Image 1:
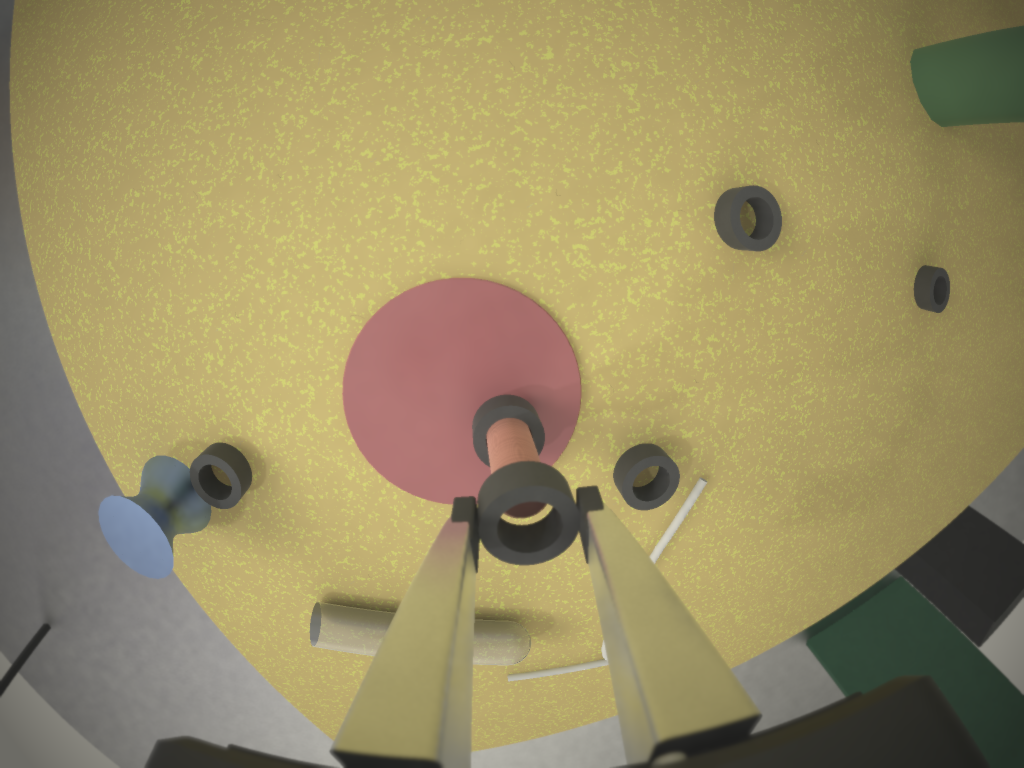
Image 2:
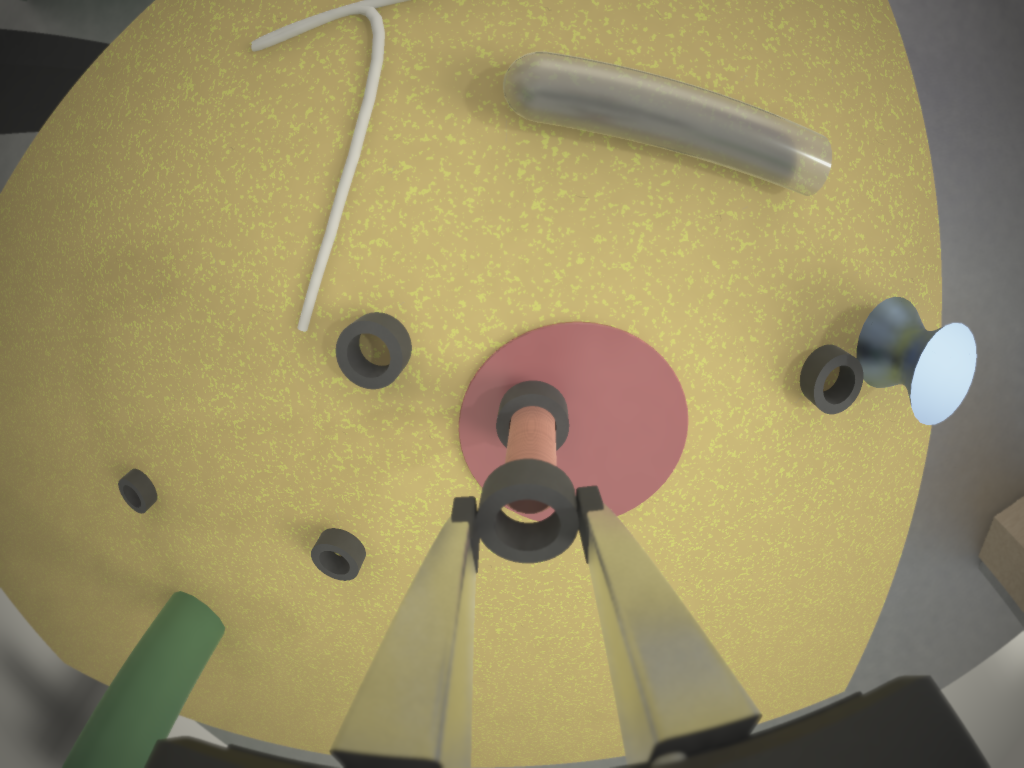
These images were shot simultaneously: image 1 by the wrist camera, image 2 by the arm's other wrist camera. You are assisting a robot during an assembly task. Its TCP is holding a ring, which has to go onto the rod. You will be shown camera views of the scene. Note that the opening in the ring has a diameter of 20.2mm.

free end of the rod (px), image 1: (523, 497)
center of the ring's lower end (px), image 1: (524, 500)
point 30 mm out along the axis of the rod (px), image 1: (536, 553)
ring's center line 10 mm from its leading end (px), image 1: (528, 518)
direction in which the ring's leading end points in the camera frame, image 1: [-0.10, -0.34, 0.93]
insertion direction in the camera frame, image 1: [-0.11, -0.30, 0.95]
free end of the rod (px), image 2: (529, 494)
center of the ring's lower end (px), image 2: (528, 498)
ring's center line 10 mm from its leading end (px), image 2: (527, 516)
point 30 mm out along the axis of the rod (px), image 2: (525, 558)
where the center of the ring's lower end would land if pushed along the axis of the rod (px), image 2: (528, 494)
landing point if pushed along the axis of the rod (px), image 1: (523, 497)

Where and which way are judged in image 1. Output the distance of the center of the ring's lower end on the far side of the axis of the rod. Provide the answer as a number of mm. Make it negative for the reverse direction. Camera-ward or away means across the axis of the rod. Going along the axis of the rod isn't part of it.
0

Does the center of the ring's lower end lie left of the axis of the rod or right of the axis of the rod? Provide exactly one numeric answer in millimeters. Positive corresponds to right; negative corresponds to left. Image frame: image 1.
0

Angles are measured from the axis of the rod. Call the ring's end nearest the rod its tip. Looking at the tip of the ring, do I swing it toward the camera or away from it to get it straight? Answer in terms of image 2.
Toward

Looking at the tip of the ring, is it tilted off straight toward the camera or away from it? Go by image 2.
Away
